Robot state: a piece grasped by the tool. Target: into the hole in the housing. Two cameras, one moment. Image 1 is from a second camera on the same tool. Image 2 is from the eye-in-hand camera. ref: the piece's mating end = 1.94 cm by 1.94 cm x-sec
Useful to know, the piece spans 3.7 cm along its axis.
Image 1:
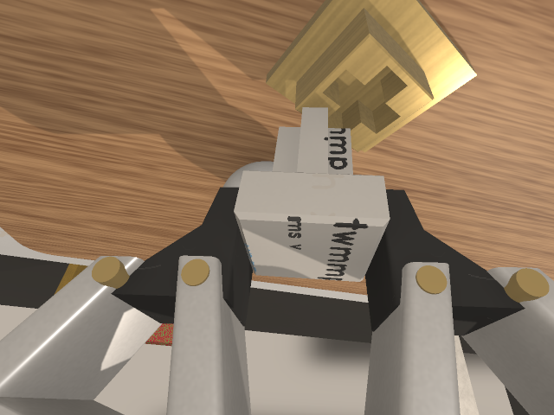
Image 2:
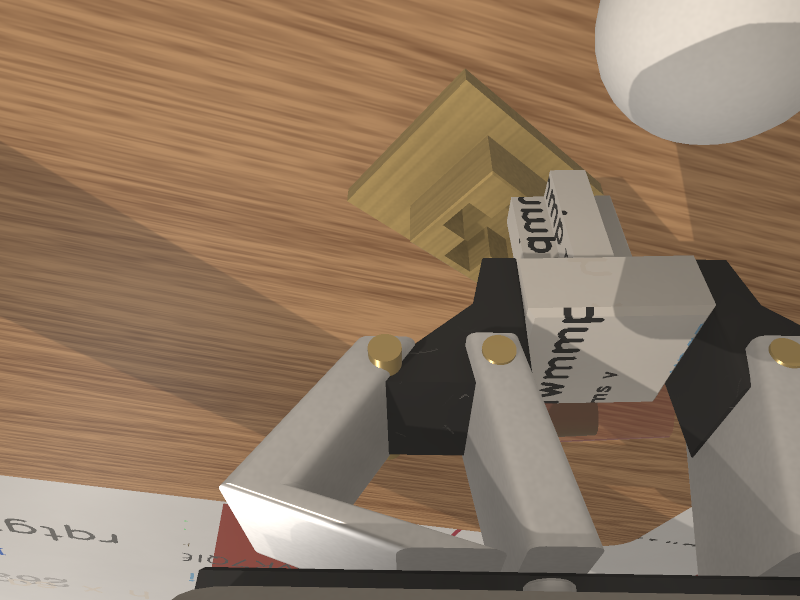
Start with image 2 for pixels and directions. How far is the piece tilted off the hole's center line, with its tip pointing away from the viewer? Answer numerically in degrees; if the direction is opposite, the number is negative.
-2
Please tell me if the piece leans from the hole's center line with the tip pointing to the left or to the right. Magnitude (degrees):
2° left
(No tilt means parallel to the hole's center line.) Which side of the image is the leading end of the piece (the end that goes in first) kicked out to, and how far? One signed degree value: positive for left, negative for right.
2°
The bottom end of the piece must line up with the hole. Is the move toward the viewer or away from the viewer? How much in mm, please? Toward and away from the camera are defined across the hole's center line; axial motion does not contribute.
5.9 mm away
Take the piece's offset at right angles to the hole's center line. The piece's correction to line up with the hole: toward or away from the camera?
Away
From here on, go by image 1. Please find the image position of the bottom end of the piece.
(313, 136)
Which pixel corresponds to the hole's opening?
(362, 104)
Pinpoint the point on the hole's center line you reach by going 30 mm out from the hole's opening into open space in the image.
(377, 200)
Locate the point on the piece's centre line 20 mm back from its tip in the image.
(311, 192)
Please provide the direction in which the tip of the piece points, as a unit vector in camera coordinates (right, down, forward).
[0.08, -0.81, 0.58]
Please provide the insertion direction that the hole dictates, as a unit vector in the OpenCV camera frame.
[0.05, -0.83, 0.56]
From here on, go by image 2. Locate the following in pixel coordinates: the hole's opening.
(490, 238)
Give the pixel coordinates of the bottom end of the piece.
(557, 208)
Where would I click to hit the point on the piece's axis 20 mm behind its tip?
(577, 284)
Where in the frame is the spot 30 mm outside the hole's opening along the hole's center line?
(504, 352)
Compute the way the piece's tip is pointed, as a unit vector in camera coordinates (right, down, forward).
[-0.02, -0.77, 0.63]
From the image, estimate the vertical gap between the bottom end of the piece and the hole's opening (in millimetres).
1.5
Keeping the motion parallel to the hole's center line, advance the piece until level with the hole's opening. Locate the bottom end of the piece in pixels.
(556, 204)
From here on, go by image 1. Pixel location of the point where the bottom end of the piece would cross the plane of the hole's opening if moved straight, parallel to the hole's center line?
(313, 133)
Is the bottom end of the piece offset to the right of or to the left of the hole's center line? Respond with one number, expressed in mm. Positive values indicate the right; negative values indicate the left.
-13.4
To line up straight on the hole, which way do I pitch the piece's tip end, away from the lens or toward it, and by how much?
Toward the lens, 2°
